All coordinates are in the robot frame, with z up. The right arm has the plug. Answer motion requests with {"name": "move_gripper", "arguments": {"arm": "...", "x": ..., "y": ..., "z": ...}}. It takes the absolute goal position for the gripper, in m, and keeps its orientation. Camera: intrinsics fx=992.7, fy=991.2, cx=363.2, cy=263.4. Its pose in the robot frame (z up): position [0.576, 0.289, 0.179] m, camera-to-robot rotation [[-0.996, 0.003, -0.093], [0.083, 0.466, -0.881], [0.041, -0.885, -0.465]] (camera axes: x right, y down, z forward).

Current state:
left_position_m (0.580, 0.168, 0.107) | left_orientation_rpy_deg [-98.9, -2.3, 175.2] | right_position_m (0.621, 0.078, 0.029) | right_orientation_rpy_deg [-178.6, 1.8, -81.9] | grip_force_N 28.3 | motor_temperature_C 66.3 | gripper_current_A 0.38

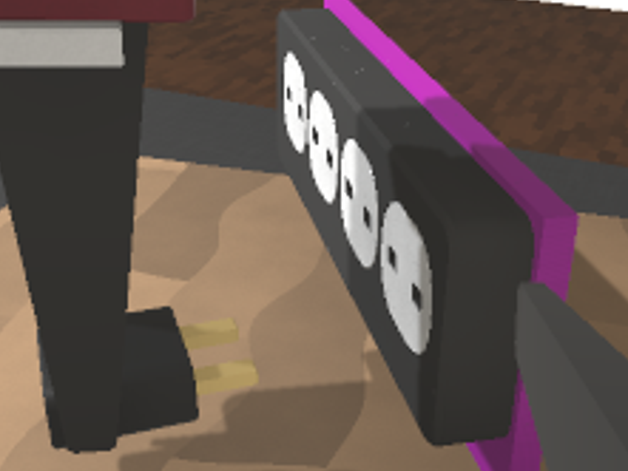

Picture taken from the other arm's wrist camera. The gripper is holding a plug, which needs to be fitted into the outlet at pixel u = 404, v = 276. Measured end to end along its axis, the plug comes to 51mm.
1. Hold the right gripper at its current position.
{"name": "move_gripper", "arguments": {"arm": "right", "x": 0.621, "y": 0.078, "z": 0.029}}
